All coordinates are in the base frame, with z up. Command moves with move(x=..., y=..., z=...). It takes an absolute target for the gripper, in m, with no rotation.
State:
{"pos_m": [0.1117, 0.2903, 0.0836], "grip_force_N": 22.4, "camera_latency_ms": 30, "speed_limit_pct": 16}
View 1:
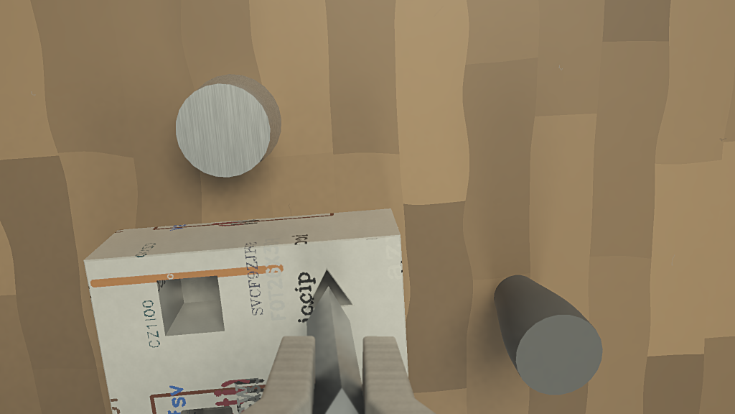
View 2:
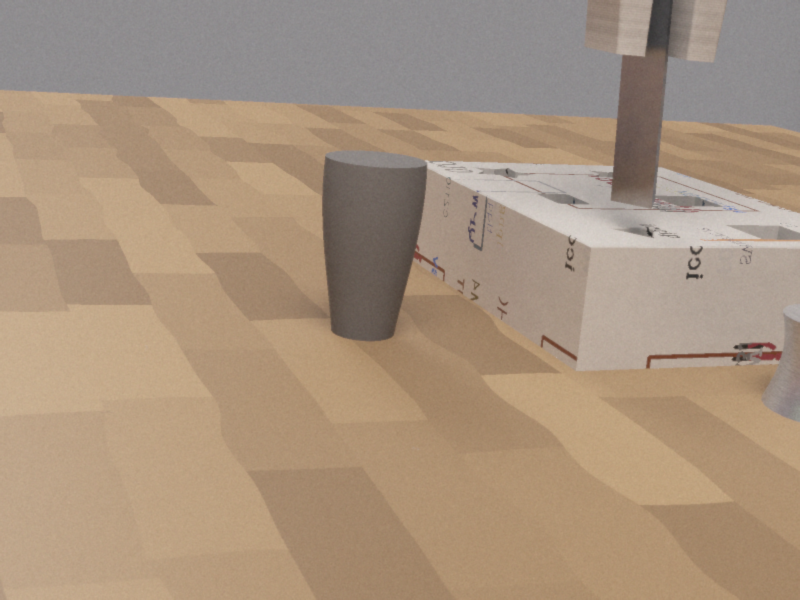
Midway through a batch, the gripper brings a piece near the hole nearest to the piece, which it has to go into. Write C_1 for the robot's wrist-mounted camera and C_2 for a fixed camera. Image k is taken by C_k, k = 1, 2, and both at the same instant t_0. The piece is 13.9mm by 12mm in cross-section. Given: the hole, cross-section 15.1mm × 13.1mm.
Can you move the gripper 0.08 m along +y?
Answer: move(x=0.1117, y=0.3703, z=0.0836)
